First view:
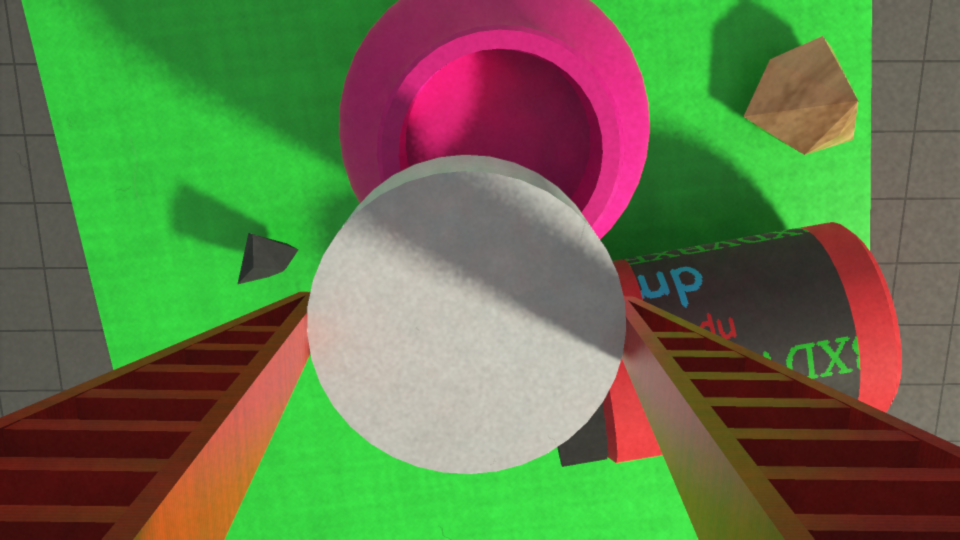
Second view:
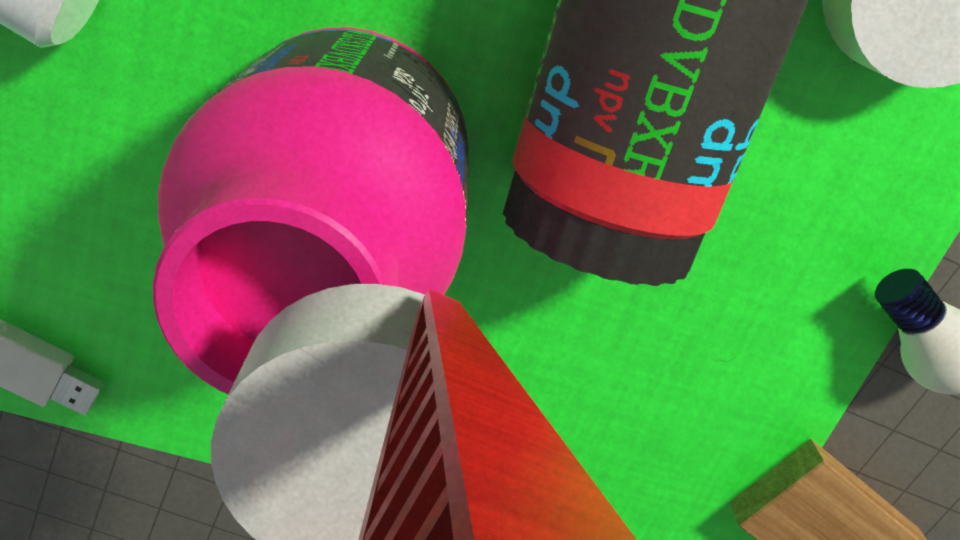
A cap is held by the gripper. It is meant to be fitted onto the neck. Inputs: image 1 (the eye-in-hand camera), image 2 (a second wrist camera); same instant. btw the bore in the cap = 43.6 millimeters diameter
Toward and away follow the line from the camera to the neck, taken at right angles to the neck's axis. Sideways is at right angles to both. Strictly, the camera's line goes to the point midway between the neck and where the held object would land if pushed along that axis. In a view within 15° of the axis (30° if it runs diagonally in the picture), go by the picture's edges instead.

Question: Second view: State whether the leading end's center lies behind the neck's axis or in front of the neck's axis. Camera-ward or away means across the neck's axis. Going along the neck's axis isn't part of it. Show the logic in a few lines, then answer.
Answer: Leading end at (374, 400), neck at (271, 311)
Gap along the axis ≈ 6.0 mm
Pushed straight on, it lands at (378, 381)
Its miss has a component of 35.9 px away from the viewer
Scale that way ≈ 4.74 px/mm
Offset = 35.9 / 4.74 = 7.6 mm
Final answer: Behind
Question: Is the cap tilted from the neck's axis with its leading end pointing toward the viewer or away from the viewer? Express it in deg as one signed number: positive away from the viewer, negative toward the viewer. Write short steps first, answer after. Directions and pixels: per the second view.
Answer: If it were straight, the cap would be seen about 35° from end-on
It's seen about 35° from end-on
Its rear end leans 35 - 35 = 0°
Final answer: 0
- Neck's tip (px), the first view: (500, 154)
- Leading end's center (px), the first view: (467, 293)
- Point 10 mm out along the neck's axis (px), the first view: (503, 161)
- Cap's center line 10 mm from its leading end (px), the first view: (467, 311)
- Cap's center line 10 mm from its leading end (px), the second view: (367, 435)
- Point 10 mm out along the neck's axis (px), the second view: (257, 340)
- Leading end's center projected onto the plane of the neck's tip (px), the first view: (467, 283)
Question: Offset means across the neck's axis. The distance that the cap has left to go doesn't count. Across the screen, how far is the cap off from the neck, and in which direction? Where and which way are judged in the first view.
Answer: 5.7 mm to the left
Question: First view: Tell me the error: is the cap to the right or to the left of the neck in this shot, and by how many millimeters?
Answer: To the left, 5.7 millimeters
